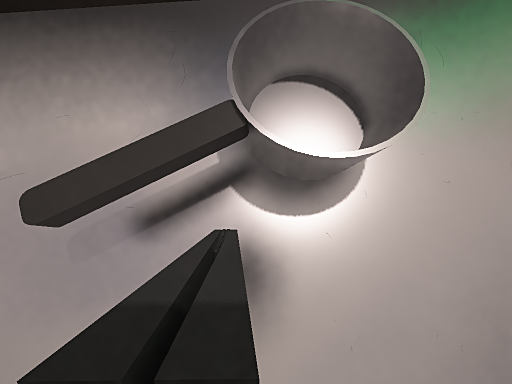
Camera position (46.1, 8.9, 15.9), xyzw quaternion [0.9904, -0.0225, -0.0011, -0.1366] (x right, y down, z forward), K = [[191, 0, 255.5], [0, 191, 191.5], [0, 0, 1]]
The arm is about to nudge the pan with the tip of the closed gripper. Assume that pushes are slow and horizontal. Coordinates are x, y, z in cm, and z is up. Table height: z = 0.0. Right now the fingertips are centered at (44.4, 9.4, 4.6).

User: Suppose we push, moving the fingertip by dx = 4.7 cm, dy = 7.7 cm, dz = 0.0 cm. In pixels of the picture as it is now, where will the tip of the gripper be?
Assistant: (295, 120)

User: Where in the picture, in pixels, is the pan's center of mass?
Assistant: (301, 110)

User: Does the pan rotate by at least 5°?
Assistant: No.
